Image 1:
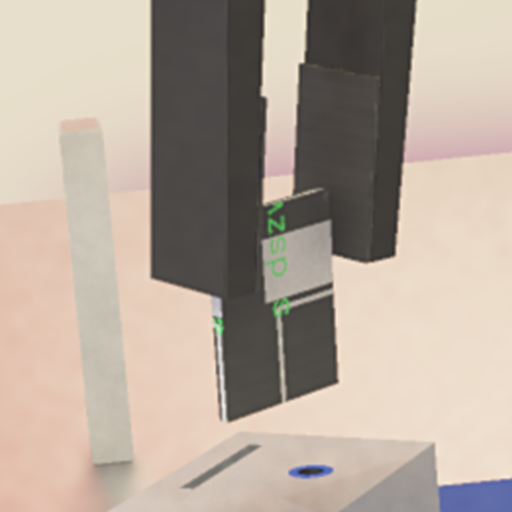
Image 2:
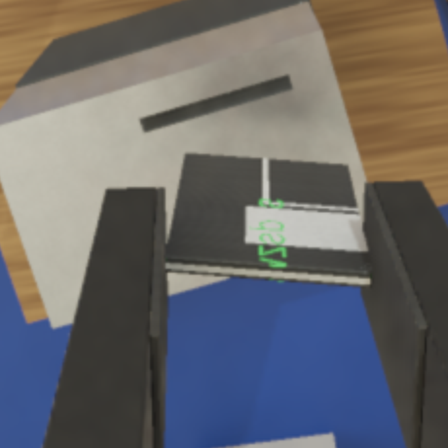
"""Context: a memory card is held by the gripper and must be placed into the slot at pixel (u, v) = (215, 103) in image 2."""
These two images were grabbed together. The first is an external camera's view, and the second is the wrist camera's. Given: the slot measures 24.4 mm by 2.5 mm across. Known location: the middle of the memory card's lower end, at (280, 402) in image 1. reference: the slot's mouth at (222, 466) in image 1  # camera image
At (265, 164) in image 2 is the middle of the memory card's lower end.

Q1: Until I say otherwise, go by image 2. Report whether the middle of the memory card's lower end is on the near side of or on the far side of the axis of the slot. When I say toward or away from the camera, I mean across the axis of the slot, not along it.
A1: far side

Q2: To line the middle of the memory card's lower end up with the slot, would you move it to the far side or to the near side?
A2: near side

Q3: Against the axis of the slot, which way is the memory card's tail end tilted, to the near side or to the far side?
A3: far side

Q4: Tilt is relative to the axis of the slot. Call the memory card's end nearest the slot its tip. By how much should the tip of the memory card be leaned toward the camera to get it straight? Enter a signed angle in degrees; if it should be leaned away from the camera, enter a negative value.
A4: -3°

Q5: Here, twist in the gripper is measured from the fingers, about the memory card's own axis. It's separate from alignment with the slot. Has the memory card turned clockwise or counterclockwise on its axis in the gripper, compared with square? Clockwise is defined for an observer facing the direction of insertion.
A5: clockwise

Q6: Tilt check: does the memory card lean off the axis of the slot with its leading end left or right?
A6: right

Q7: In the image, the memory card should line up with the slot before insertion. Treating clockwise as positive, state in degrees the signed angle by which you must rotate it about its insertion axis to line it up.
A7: -21°

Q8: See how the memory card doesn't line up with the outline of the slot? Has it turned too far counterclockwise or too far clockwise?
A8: clockwise
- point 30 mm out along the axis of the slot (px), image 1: (205, 280)
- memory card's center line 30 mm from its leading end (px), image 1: (268, 216)
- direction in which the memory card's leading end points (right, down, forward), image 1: [0.08, 0.96, 0.27]
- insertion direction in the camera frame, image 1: [0.10, 0.97, 0.20]
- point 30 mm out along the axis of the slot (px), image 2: (213, 169)
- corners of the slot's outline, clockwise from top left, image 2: (138, 118), (288, 74), (293, 89), (143, 133)
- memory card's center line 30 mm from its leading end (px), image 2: (267, 264)
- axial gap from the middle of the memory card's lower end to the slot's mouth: 9.4 mm
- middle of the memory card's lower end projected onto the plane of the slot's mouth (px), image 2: (263, 144)
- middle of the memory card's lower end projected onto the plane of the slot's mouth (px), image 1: (285, 459)
